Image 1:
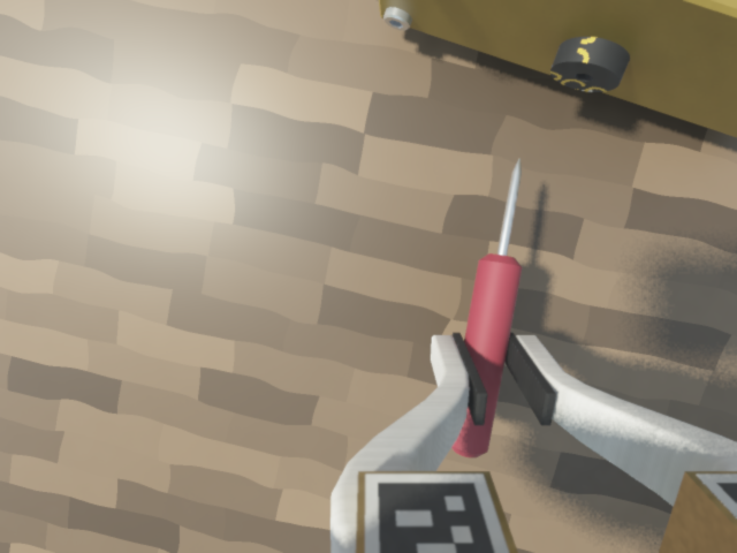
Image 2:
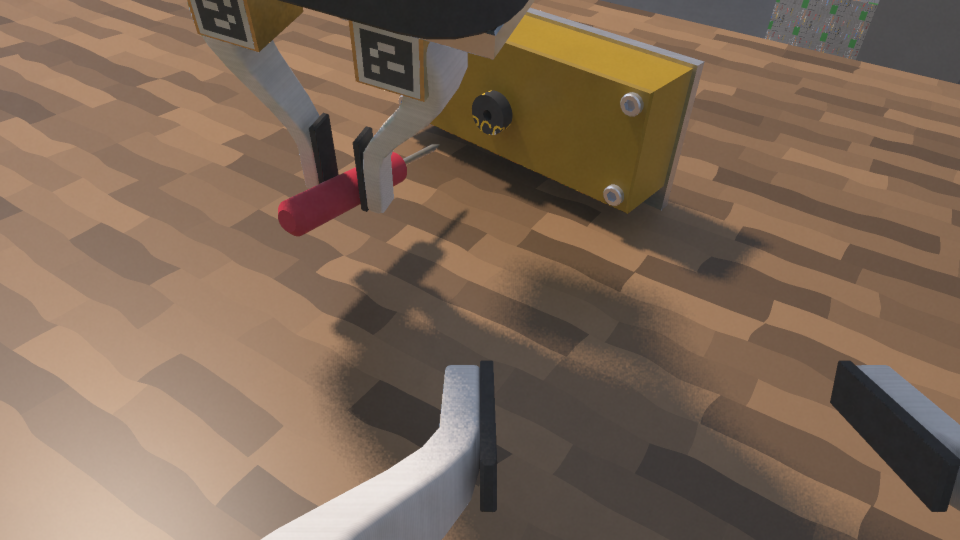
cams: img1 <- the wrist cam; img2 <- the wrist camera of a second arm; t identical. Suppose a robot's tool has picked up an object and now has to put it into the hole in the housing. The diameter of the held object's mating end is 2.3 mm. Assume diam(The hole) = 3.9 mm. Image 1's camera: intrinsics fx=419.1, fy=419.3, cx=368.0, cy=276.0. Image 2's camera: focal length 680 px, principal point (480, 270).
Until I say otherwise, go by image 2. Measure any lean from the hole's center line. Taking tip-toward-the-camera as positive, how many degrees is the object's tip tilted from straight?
-12 degrees

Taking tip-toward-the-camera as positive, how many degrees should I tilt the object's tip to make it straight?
12 degrees

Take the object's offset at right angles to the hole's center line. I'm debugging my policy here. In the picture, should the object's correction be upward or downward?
Upward

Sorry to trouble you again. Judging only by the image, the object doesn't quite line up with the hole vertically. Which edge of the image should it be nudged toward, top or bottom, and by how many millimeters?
Top, 2 mm

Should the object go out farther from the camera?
No

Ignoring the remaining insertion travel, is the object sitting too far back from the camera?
Yes.
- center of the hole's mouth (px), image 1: (583, 77)
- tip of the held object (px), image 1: (519, 158)
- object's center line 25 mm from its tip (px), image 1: (500, 260)
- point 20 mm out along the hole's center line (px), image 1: (547, 166)
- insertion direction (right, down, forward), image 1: [0.33, -0.93, -0.16]
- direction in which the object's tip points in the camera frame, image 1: [0.17, -0.98, -0.02]
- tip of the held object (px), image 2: (439, 144)
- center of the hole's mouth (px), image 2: (487, 115)
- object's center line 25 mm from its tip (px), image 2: (395, 166)
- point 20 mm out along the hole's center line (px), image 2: (448, 134)
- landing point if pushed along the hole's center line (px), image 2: (475, 127)
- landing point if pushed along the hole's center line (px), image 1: (550, 79)
